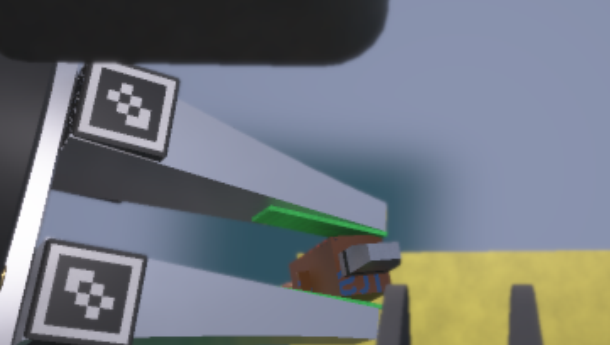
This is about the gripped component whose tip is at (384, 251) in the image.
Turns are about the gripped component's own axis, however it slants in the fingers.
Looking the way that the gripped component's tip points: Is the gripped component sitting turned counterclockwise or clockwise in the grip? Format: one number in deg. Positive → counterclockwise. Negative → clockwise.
-15
